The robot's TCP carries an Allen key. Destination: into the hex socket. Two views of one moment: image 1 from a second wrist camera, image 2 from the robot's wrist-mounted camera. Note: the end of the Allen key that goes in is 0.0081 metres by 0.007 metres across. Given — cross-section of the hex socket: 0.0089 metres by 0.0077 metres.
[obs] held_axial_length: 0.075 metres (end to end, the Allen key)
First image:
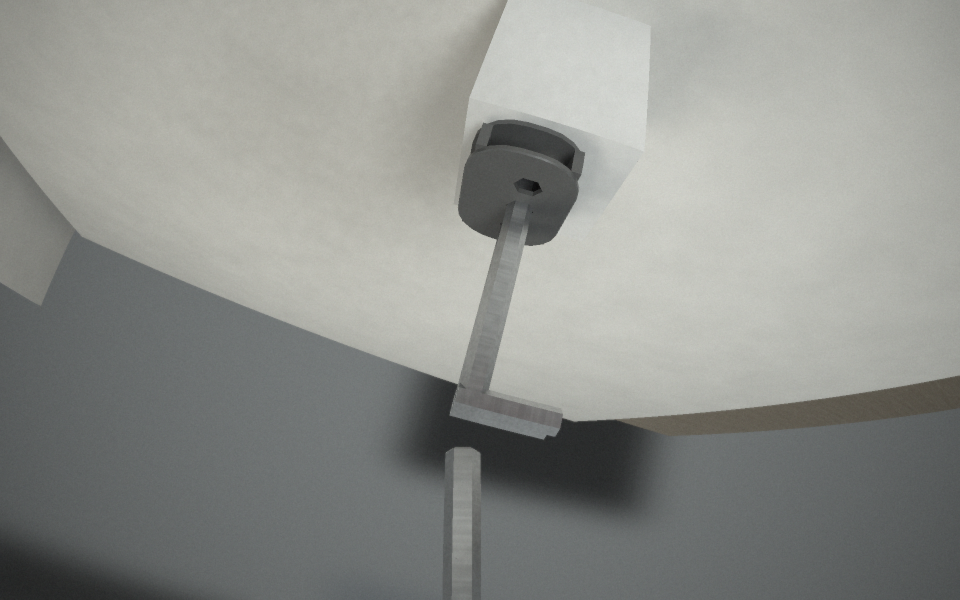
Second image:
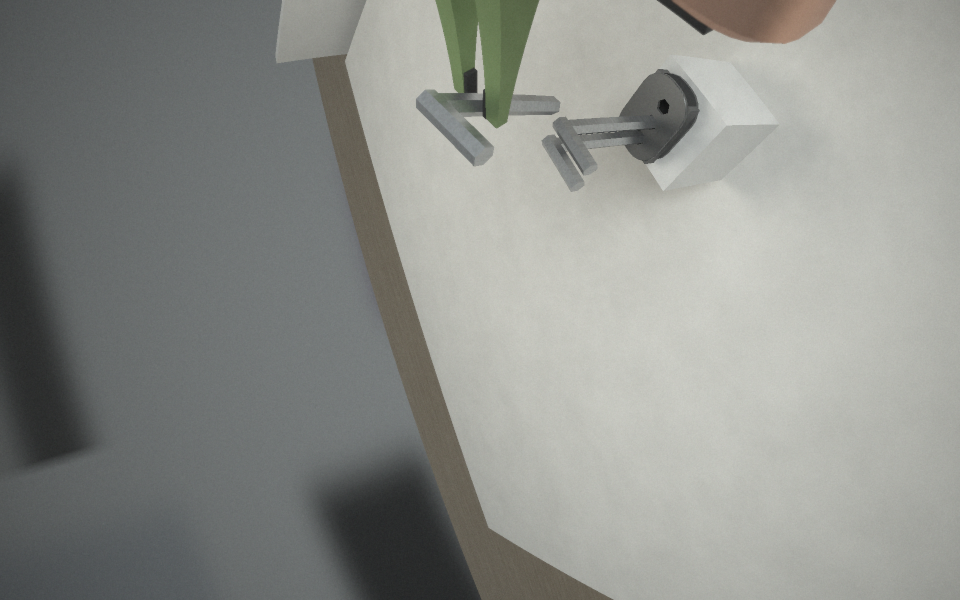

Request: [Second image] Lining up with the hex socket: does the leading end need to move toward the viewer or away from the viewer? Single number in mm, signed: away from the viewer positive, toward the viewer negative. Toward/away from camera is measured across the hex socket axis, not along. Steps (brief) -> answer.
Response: The second image: leading end at (553, 105), hex socket at (663, 106)
The first image: leading end at (463, 451), hex socket at (527, 187)
Let g be the gap along the axis, d the offset away from the second image's camera, and s the offset downward in the second image
s ≈ -2.4 mm
In the second image it looks 45.4 mm out along the axis: 0.63 g + 0.78 d + 0.01 s = 45.4
In the first image it looks 0.5 mm across the axis (right is positive): -0.72 d + 0.7 s = 0.5
Solving: g = 75.9 mm, d = -3.0 mm
=> +3.0

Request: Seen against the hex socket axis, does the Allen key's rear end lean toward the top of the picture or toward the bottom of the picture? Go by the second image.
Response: up

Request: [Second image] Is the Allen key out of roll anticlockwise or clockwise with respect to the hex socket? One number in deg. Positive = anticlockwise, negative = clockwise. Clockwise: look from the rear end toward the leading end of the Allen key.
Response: +7

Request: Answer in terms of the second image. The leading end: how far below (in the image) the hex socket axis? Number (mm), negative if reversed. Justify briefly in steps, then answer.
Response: Leading end at (553, 105), hex socket at (663, 106)
Gap along the axis ≈ 75.9 mm
Pushed straight in, it lands at (667, 102)
Its miss has a component of 4.5 px toward the top of the picture
Scale that way ≈ 1.9 px/mm
Offset = 4.5 / 1.9 = 2.4 mm
=> -2.4

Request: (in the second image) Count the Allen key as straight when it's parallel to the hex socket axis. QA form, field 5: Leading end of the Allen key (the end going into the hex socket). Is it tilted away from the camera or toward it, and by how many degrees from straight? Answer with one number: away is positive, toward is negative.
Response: 21°

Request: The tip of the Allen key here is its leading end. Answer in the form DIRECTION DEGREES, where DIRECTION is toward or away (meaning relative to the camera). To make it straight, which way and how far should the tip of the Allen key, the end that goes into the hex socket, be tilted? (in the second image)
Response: toward 21

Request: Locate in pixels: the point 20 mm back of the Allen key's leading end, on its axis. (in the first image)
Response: (462, 536)

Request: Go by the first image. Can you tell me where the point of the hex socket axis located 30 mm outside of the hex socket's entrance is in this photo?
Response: (505, 279)

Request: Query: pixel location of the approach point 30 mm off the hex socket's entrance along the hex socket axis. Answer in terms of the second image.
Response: (624, 107)

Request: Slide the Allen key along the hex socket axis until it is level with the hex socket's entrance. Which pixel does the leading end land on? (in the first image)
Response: (531, 180)
